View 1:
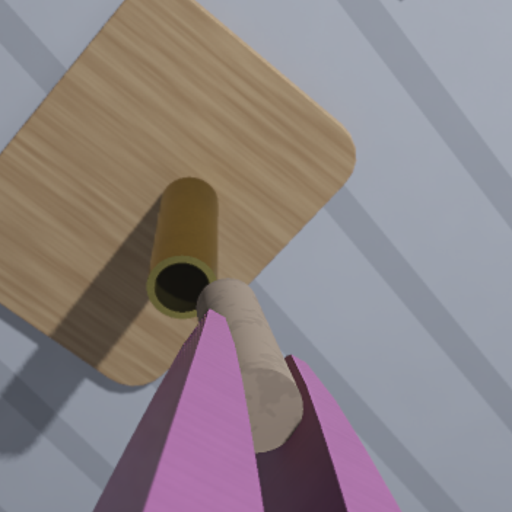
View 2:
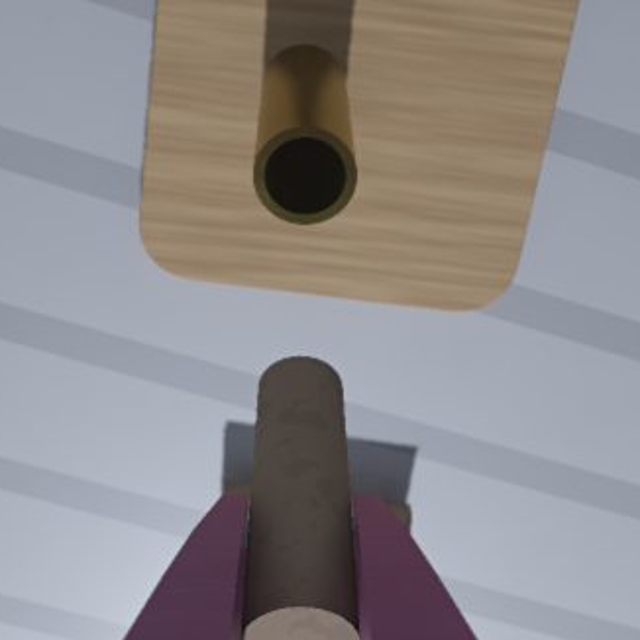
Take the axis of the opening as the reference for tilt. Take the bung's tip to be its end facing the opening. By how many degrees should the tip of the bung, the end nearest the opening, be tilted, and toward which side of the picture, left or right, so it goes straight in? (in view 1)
5° to the right
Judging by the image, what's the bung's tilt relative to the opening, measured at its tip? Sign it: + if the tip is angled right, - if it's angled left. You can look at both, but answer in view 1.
-5°
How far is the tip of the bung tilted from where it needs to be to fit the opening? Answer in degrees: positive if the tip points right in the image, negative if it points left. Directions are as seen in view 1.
-5°
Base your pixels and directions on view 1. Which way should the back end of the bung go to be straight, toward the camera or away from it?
Away from the camera, by 9°.
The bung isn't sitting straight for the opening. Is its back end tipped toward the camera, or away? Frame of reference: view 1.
Toward
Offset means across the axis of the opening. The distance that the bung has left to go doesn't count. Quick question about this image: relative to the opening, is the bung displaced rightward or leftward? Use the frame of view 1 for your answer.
It's displaced rightward.
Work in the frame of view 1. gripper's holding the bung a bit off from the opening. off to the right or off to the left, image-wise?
to the right
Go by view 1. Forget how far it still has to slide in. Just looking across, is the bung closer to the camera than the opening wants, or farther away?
closer
